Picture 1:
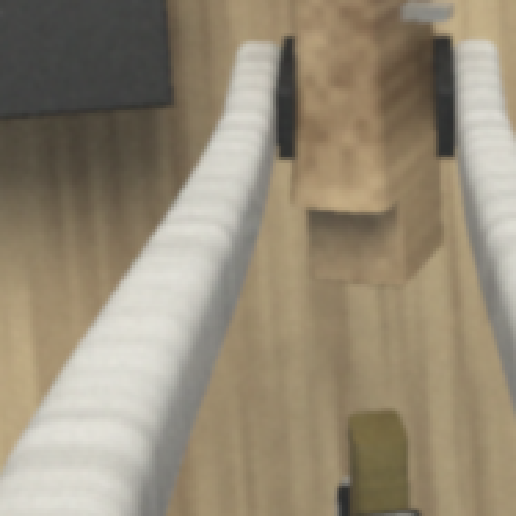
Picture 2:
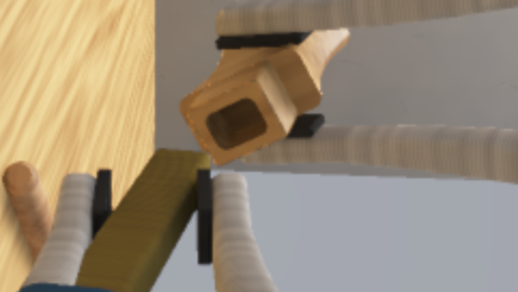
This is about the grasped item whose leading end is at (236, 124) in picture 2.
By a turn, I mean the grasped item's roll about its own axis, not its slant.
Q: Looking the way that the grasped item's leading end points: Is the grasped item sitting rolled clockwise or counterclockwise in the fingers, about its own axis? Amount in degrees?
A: clockwise, 21°

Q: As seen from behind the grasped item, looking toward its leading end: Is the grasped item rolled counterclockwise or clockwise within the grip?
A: clockwise

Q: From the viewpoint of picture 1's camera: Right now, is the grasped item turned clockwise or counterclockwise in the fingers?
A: clockwise
